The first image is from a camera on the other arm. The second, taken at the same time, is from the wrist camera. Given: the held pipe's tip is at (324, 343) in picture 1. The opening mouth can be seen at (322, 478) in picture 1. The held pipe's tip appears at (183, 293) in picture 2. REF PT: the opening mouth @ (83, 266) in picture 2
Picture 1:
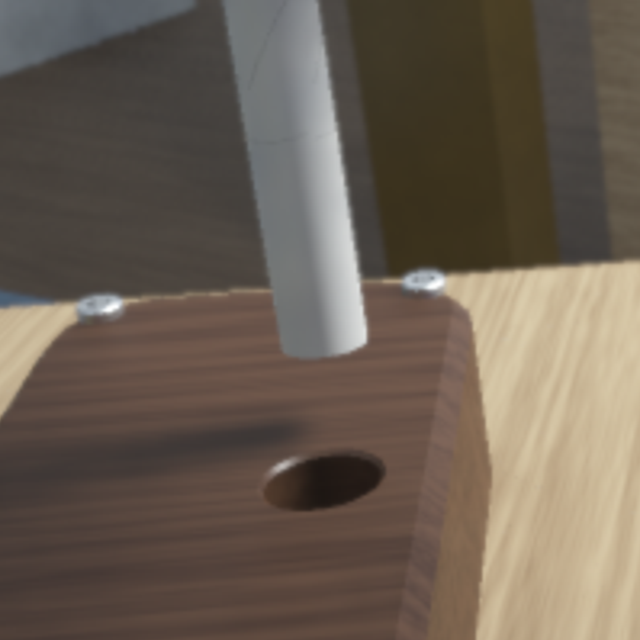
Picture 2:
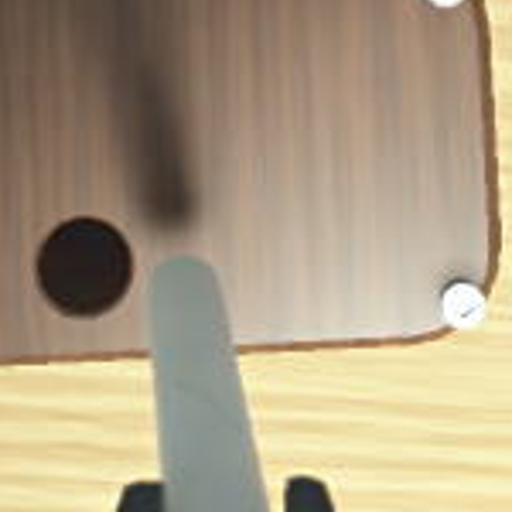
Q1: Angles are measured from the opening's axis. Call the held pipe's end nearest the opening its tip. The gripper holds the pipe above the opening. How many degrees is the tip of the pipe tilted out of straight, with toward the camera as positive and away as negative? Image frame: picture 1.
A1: +5°
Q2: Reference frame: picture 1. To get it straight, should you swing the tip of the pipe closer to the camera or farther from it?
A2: farther
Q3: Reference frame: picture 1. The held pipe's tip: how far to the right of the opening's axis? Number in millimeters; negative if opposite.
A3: 2.3
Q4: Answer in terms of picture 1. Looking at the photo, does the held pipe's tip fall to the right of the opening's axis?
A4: yes
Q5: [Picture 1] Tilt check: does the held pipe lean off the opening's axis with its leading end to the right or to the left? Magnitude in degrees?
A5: left, 1°
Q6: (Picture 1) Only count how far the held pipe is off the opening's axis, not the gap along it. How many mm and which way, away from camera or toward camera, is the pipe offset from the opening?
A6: 11.2 mm away from the camera.
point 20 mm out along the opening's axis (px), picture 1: (286, 280)
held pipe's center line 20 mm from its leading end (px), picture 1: (292, 140)
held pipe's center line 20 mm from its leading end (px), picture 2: (197, 387)
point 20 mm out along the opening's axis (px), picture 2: (60, 351)
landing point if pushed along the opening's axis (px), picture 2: (185, 261)
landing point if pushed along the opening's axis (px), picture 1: (338, 421)
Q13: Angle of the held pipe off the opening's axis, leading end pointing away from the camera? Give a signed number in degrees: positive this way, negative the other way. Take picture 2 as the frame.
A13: 1
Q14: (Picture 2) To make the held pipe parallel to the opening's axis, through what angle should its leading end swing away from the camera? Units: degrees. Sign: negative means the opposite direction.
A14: -1
